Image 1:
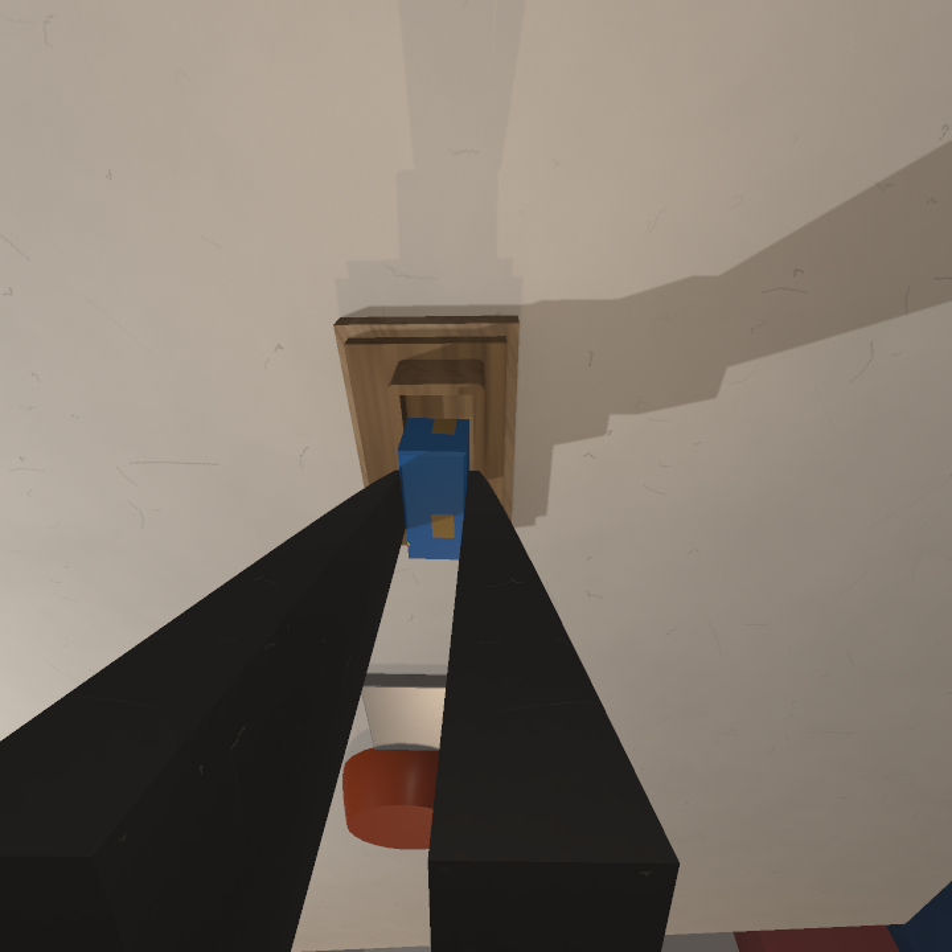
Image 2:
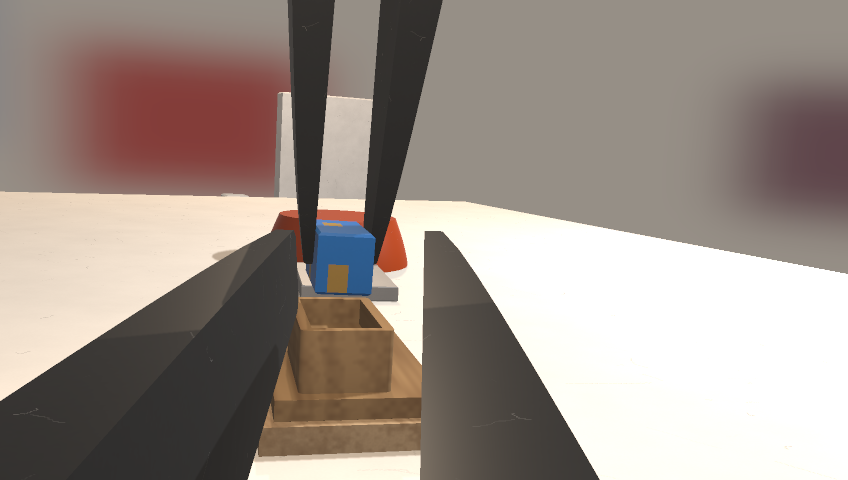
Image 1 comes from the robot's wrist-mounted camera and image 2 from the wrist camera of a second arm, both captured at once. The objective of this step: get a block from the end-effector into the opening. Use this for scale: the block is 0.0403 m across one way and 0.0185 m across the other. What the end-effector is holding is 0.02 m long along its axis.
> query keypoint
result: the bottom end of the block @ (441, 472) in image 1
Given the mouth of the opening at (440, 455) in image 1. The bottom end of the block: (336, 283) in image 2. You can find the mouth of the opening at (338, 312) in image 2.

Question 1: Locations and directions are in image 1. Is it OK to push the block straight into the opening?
Yes. It's lined up and straight, so push it straight in.
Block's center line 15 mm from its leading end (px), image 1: (436, 500)
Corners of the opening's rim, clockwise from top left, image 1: (399, 395), (472, 394), (474, 505), (412, 506)
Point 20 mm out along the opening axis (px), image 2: (340, 256)
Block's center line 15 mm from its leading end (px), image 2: (339, 241)
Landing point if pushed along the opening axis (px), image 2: (334, 312)
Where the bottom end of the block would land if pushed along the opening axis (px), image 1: (443, 455)
